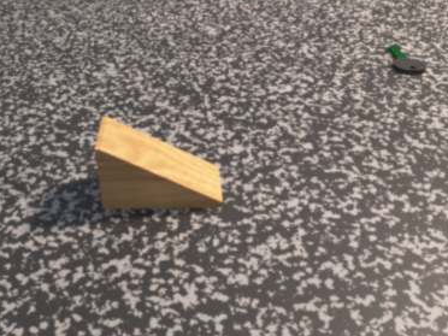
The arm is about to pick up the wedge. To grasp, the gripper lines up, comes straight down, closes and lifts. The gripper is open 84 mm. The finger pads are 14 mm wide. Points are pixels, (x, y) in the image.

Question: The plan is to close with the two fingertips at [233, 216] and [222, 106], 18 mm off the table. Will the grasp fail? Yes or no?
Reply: Yes
